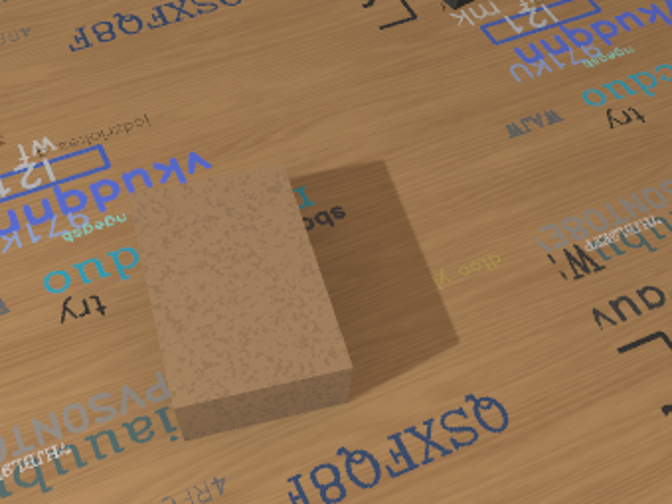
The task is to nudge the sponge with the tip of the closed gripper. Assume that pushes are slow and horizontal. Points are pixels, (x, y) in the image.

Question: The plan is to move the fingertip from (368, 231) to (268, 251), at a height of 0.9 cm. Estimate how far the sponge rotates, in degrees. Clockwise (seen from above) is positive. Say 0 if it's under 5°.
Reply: -18
